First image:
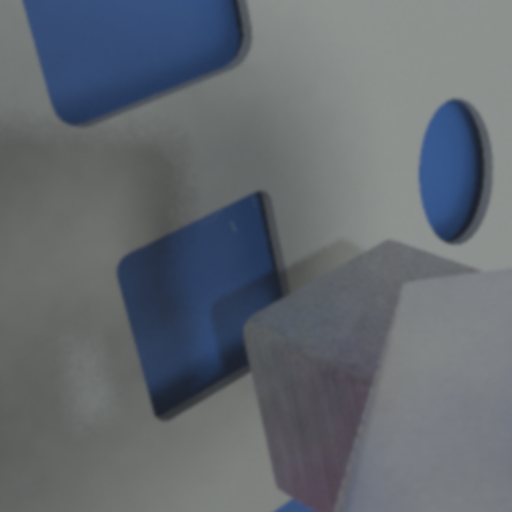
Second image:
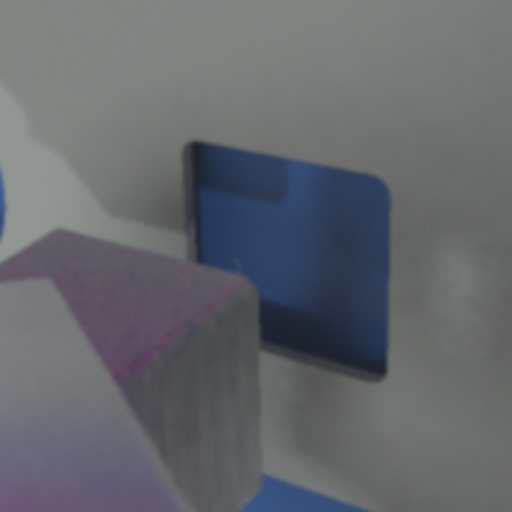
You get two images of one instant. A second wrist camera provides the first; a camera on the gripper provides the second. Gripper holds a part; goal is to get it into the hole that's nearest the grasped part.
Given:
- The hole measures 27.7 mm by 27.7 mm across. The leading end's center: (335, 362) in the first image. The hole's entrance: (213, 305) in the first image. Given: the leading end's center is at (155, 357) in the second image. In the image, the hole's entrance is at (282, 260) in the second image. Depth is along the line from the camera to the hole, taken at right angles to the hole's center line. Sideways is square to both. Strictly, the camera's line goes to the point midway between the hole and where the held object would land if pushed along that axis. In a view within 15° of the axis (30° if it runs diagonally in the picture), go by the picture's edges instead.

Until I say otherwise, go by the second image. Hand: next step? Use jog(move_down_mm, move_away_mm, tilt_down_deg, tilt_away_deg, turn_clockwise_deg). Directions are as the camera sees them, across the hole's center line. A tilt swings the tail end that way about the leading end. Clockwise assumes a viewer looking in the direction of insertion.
jog(0.3, 0.3, 1, 0, 0)
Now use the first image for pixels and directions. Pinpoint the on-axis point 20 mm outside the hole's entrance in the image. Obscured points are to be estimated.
(300, 344)
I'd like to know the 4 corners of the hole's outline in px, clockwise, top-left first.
(112, 260), (268, 185), (300, 342), (157, 427)
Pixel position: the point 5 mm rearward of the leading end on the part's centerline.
(361, 374)
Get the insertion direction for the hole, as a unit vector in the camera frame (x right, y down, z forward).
[-0.71, -0.23, 0.67]
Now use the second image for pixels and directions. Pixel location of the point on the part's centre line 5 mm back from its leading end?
(128, 377)
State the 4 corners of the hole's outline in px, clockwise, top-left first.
(180, 137), (391, 178), (387, 388), (190, 330)
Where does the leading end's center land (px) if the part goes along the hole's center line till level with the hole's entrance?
(282, 257)
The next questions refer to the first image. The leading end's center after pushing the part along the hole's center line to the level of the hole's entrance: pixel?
(214, 307)
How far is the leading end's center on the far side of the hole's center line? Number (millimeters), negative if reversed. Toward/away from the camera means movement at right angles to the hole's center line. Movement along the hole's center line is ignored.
0
